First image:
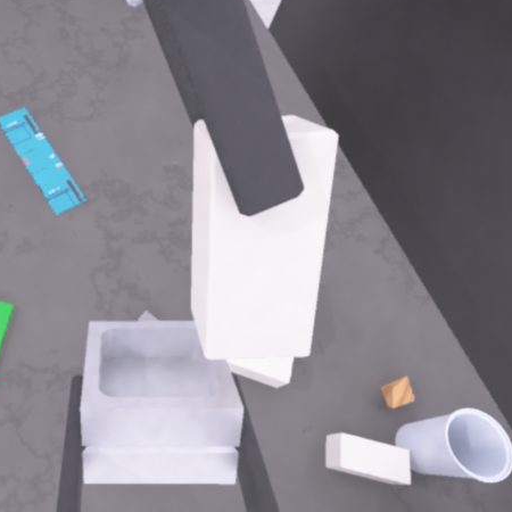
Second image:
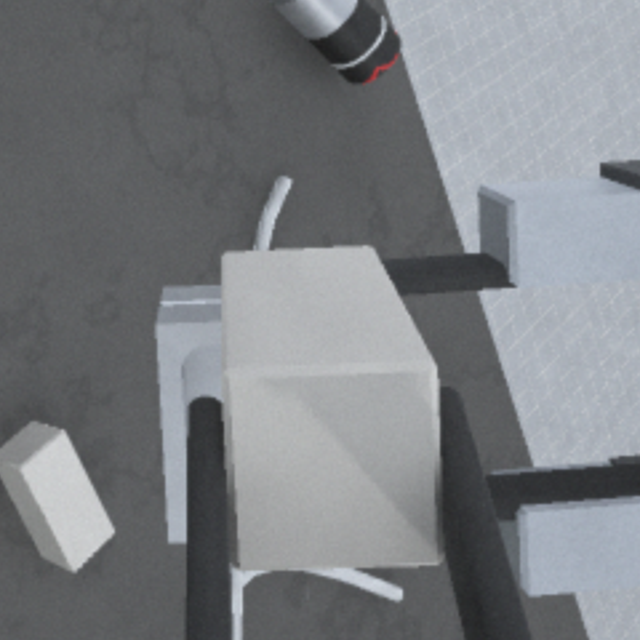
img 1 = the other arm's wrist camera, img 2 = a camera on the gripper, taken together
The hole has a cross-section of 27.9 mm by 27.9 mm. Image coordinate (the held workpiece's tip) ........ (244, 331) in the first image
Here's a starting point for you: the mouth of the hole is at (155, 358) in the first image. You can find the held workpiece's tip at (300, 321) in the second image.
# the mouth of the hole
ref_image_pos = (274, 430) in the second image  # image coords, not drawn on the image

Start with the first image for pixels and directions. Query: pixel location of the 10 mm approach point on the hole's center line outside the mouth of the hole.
(156, 324)

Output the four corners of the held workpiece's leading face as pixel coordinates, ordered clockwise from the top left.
(194, 310), (275, 307), (305, 356), (208, 359)

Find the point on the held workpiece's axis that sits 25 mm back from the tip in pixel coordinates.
(251, 231)

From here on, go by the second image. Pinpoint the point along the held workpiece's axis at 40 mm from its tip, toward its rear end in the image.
(327, 440)

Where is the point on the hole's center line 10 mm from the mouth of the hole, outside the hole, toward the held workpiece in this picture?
(277, 456)

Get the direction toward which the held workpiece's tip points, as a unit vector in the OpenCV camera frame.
[0.04, -0.10, 0.99]

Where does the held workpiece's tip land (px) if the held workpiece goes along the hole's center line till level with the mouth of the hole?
(295, 301)

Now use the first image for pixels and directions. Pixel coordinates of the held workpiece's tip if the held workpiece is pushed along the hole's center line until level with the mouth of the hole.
(240, 369)

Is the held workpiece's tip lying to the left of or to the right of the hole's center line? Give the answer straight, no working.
right

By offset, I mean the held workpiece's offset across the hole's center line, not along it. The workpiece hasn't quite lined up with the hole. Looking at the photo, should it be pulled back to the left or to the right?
It should be pulled back to the left.

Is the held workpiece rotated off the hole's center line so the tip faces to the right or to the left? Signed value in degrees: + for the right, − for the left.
2

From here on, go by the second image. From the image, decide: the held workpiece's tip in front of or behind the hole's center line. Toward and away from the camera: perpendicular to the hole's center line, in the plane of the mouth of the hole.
in front
